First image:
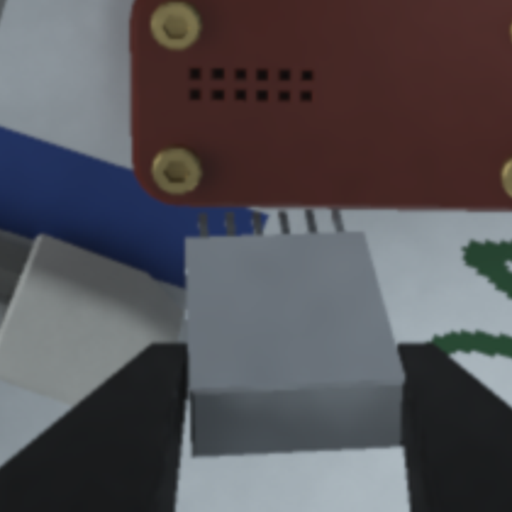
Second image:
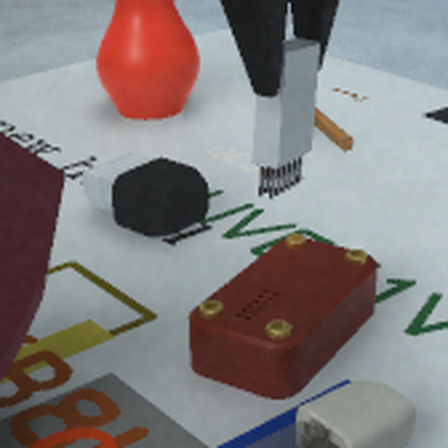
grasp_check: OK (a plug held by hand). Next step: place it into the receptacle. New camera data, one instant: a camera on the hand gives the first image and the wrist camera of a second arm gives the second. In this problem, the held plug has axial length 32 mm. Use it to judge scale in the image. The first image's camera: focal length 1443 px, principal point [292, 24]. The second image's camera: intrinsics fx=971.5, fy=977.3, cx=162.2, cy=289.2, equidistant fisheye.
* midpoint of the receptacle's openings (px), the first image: [251, 85]
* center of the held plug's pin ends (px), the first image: [269, 226]
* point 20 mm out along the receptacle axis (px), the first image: [246, 151]
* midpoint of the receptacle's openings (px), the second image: [258, 304]
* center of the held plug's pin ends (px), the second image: [280, 189]
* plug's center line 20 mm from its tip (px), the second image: [286, 100]
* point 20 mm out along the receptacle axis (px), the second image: [257, 225]
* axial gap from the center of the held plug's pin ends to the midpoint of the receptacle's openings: 29 mm
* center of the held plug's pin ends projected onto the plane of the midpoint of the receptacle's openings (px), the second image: [279, 304]
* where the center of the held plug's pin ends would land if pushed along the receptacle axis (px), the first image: [273, 120]

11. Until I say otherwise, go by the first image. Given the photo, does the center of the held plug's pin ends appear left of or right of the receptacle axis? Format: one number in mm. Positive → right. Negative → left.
3

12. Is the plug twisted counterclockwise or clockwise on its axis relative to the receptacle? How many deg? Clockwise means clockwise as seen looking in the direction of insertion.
1° counterclockwise

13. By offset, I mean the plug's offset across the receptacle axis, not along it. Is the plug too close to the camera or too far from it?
Too far

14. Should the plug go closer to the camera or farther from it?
Closer

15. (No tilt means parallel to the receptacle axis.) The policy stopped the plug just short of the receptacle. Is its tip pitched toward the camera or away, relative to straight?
Its tip is pitched toward the camera.

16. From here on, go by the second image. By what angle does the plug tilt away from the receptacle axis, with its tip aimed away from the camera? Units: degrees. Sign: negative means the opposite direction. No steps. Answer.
-3
